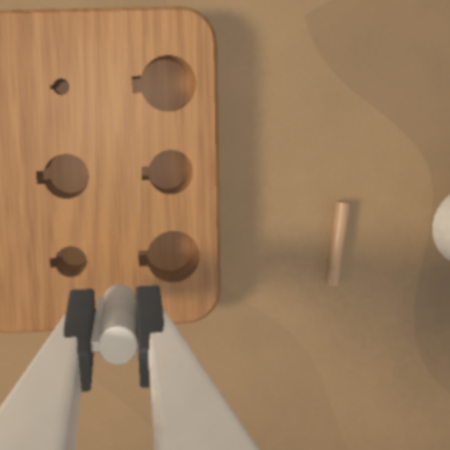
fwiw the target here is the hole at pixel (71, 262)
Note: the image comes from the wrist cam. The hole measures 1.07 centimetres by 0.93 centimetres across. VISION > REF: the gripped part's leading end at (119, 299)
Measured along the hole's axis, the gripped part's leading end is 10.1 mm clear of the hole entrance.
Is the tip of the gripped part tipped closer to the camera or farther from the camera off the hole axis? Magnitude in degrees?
0 degrees
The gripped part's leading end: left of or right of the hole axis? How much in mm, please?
right, 15 mm
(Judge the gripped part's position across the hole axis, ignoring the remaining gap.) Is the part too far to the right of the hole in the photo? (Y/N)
Y
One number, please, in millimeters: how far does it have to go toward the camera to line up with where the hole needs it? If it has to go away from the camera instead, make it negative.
+5 mm
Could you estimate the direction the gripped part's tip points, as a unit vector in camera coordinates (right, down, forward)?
[-0.05, -0.12, 0.99]
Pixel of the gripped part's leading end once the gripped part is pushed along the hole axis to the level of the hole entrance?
(119, 286)
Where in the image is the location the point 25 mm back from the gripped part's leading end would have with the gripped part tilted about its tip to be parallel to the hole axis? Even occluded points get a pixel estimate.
(118, 342)
